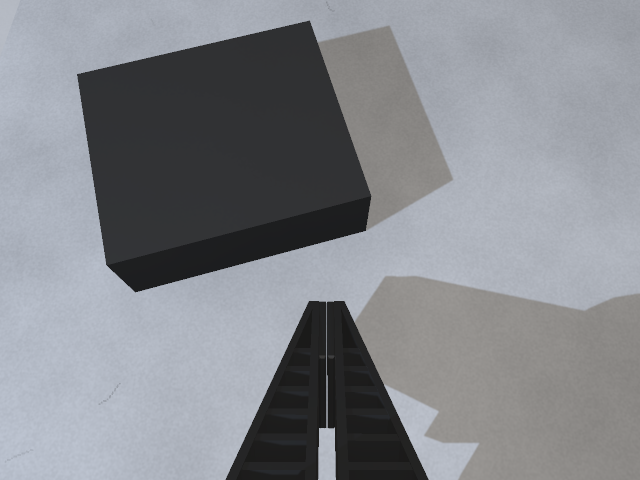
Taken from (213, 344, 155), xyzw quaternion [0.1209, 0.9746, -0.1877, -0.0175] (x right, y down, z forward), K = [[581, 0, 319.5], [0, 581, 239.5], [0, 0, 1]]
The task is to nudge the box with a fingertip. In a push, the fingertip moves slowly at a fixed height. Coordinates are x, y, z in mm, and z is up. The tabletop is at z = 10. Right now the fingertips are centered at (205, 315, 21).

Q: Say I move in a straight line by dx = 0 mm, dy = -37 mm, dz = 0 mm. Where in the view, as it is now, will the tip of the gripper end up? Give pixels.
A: (290, 194)

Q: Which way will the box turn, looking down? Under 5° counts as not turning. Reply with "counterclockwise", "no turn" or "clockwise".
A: counterclockwise
